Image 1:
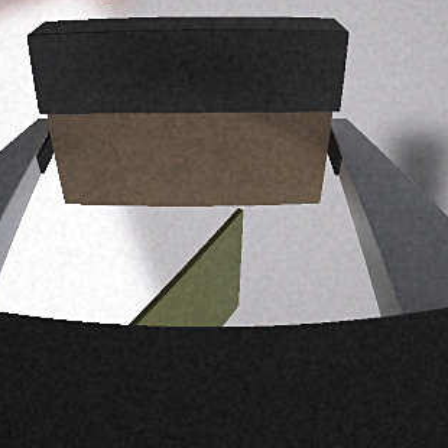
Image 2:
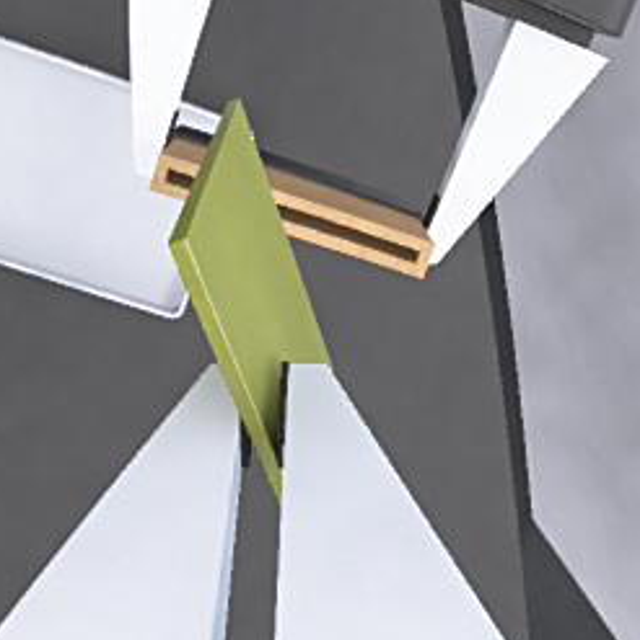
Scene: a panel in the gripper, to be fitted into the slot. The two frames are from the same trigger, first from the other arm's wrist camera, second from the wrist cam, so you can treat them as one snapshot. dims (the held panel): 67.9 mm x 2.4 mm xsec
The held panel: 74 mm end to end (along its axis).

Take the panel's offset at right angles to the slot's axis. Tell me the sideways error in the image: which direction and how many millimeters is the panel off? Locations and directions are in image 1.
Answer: Left, 2.9 mm
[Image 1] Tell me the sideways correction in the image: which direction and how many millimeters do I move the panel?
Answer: Right, 2.9 mm
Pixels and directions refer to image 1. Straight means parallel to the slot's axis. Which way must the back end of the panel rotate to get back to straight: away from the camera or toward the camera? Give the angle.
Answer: Toward the camera, 9.1°
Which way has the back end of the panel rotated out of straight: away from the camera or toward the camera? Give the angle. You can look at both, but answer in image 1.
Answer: Away from the camera, 9.1°
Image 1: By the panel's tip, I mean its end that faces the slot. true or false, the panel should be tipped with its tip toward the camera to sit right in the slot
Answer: false
